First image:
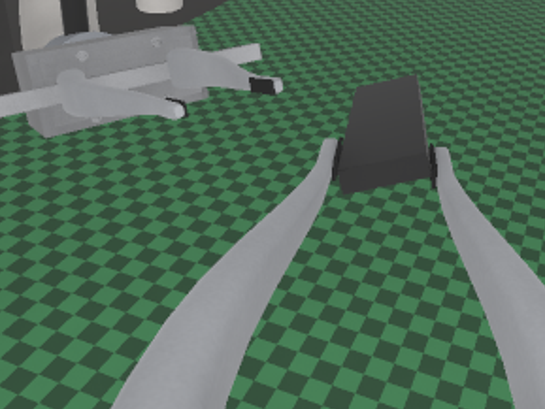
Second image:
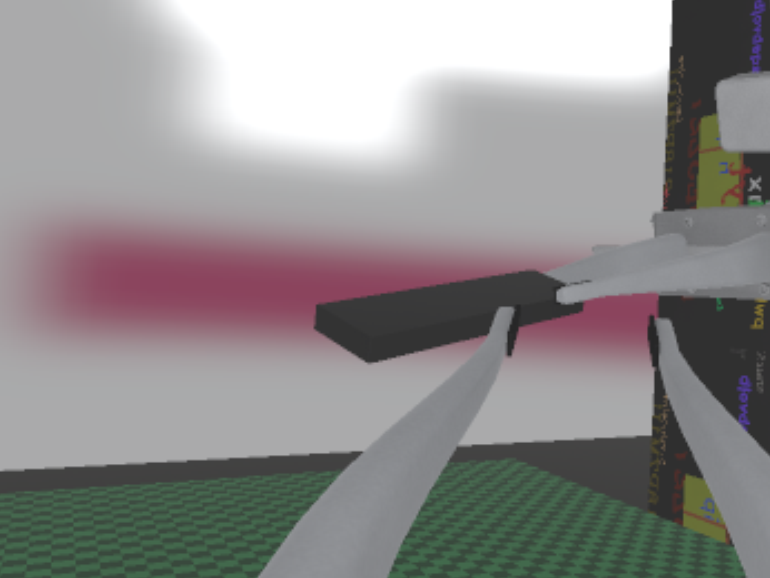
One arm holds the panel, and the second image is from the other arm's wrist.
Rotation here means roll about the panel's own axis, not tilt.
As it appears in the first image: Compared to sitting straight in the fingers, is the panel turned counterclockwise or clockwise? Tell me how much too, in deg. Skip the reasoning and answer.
Counterclockwise, 17 degrees
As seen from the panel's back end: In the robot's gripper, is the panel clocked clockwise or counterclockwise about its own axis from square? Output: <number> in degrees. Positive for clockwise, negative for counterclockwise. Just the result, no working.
-17
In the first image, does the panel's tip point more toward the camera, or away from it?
Away
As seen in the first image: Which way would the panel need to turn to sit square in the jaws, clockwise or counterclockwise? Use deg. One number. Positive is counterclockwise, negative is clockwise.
-17
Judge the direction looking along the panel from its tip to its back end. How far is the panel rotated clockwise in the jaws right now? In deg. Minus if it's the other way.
+17
